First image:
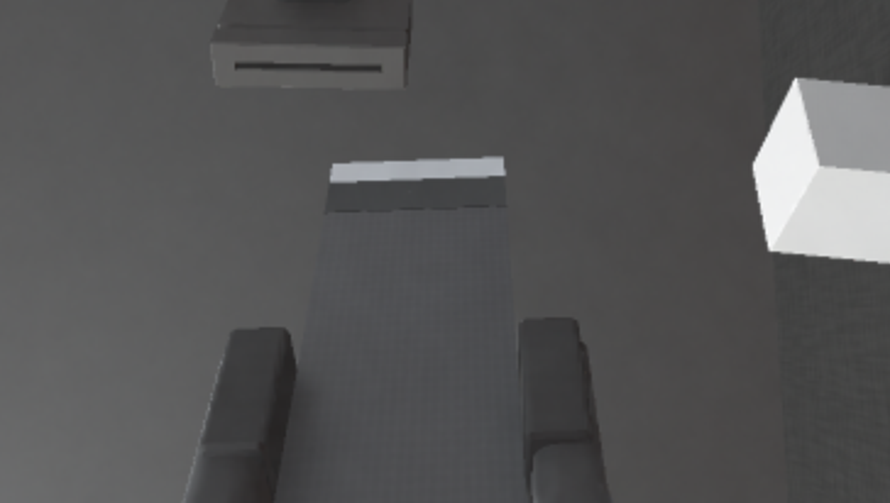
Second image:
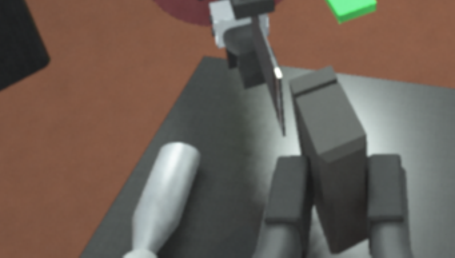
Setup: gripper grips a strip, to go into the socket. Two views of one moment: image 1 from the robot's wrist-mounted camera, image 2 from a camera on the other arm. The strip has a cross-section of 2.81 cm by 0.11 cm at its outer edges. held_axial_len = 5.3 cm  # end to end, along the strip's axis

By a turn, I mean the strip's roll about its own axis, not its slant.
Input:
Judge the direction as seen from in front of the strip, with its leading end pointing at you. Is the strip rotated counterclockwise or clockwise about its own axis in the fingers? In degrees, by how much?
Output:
0.0°
